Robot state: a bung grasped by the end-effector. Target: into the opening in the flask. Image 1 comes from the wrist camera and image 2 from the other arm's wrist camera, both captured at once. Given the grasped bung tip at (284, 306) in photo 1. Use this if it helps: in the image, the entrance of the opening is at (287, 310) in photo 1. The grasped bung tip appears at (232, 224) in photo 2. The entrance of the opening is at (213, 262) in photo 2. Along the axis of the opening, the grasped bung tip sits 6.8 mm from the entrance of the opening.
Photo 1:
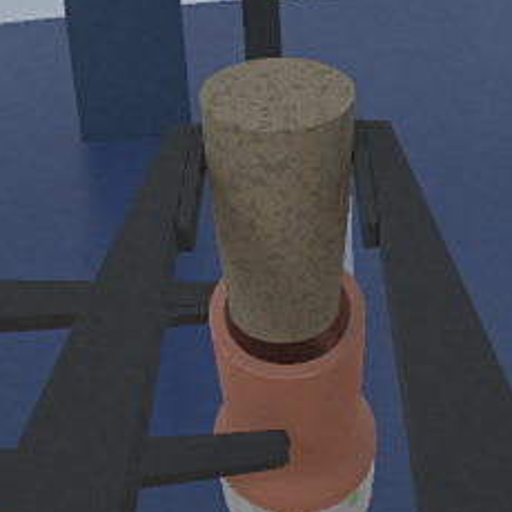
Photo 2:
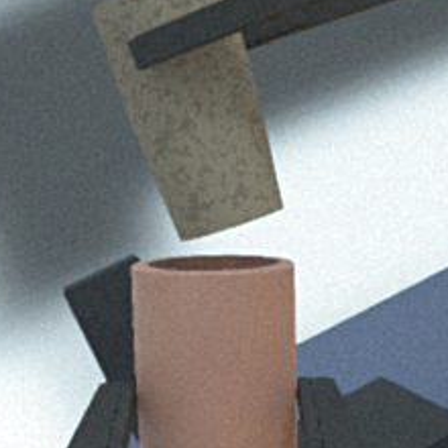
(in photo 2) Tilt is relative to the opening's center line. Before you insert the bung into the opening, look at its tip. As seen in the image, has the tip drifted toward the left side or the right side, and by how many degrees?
The right side, 17 degrees

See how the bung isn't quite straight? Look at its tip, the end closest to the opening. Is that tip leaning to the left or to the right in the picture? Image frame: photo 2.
Right

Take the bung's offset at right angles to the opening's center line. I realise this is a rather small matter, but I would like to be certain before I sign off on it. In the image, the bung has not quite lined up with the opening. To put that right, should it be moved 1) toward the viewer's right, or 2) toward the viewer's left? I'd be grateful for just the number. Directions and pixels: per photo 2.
2

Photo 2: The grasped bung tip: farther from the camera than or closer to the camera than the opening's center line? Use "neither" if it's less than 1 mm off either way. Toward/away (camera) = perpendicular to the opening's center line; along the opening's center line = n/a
neither

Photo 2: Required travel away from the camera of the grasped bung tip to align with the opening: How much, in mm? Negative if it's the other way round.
0
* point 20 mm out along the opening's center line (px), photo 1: (283, 247)
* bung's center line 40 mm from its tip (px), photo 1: (277, 111)
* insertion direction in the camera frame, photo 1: [0.00, 0.74, 0.67]
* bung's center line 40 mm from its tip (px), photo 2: (163, 11)
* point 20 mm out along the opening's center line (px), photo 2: (210, 150)
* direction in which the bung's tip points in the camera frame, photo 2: [0.30, 0.94, 0.16]
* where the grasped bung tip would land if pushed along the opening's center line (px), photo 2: (233, 262)
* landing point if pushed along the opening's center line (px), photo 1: (285, 326)

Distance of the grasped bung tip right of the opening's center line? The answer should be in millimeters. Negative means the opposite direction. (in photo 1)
-1
